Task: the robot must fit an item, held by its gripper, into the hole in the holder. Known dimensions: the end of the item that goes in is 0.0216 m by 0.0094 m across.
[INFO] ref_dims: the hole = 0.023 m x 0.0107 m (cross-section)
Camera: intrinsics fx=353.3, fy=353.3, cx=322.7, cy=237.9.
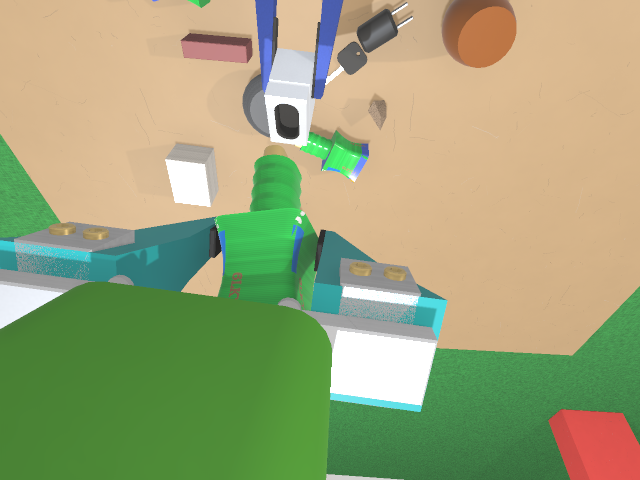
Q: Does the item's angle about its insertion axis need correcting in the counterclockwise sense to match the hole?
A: No.

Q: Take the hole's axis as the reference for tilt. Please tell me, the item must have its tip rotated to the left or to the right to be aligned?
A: To the right.

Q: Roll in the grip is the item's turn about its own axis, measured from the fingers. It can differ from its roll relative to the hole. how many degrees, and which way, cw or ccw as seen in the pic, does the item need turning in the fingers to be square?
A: 15° cw

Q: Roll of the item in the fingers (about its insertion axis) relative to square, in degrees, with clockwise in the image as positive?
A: -15°

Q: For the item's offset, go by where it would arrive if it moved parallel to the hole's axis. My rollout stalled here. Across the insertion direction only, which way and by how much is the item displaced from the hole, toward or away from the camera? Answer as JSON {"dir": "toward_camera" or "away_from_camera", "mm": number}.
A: {"dir": "toward_camera", "mm": 4.2}

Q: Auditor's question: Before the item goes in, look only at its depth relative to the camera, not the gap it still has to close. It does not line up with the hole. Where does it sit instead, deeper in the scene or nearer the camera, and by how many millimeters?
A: Nearer the camera, 4.2 mm

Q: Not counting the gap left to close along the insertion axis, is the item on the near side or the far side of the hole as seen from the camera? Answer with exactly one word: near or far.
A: near
